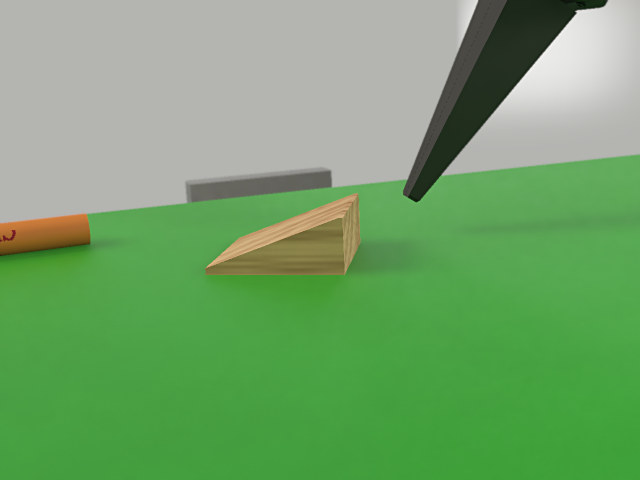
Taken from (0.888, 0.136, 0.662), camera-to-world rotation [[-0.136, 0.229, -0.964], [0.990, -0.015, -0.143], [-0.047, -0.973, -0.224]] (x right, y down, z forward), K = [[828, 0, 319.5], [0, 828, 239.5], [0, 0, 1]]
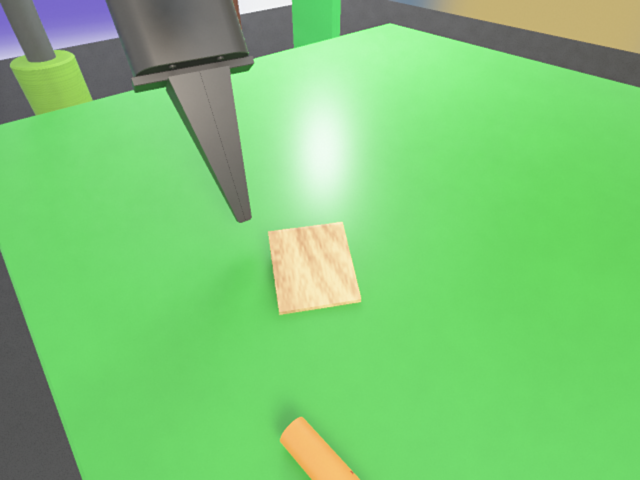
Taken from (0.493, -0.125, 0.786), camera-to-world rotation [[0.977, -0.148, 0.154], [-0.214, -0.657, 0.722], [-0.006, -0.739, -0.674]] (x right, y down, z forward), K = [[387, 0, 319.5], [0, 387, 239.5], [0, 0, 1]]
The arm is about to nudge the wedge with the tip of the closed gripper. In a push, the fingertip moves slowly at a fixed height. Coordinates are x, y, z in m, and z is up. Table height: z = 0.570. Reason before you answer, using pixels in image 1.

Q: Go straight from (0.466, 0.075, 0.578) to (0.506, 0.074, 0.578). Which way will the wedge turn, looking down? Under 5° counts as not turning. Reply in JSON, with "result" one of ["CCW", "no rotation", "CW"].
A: Center of mass: (303, 239)
Path: (322, 213) to (309, 230)
Looking along the push, its line passes 0.001 m right of the center of mass.
That leaves almost no lever to turn it.
Answer: {"result": "no rotation"}
